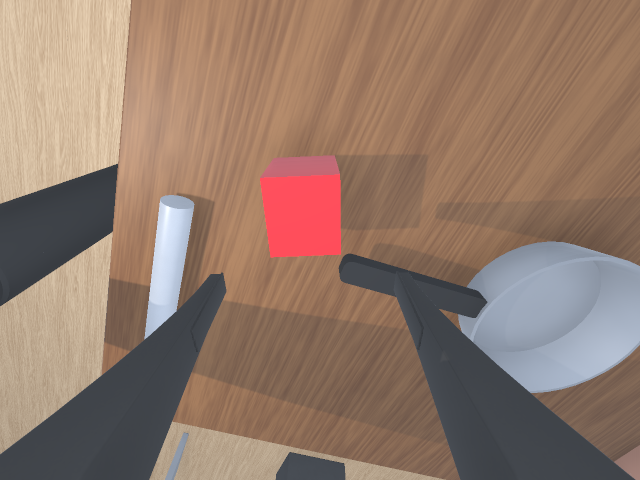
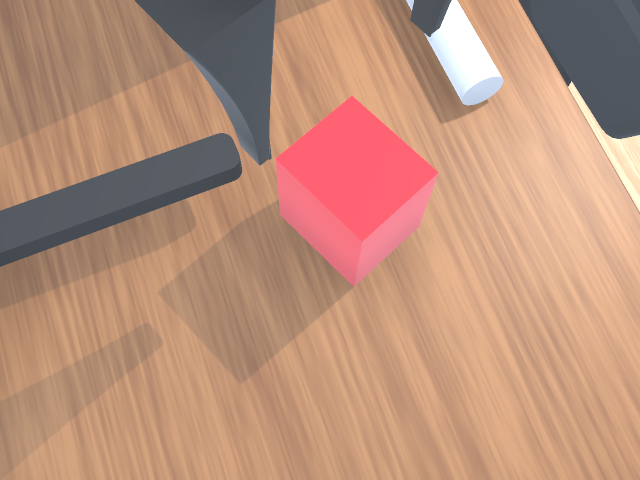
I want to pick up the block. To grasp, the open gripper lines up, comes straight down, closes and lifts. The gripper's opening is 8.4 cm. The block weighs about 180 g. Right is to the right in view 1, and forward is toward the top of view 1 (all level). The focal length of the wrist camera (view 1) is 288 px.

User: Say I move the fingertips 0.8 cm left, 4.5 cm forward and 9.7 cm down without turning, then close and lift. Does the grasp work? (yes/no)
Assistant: no

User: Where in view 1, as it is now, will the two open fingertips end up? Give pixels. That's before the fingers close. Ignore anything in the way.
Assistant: (243, 153) and (359, 152)

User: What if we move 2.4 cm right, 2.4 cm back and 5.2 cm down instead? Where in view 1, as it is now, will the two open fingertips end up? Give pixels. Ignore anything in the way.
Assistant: (287, 267) and (408, 266)

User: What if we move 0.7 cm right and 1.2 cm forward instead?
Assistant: (235, 260) and (411, 259)
